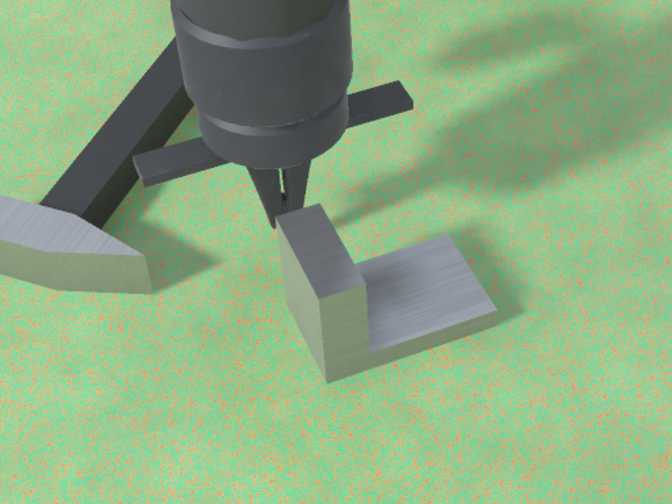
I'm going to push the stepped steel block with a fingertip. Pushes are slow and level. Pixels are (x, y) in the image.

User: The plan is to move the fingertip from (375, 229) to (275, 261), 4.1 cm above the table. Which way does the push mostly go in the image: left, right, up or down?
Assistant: left

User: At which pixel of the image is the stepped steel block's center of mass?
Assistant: (356, 295)

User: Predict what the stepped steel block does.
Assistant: It slides, and turns counterclockwise by about 40° (seen from above).
